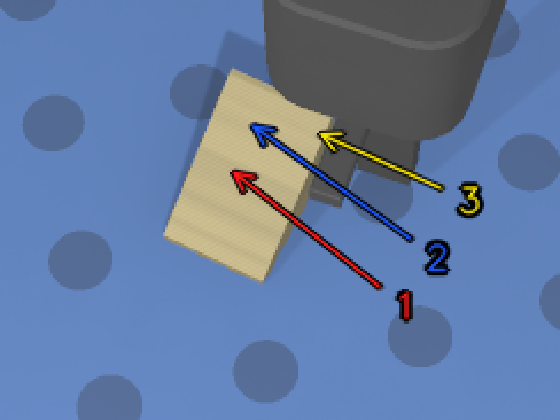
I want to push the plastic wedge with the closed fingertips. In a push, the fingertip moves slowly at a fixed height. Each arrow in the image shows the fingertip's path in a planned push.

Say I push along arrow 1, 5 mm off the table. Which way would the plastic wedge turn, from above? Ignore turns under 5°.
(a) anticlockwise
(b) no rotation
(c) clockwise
c
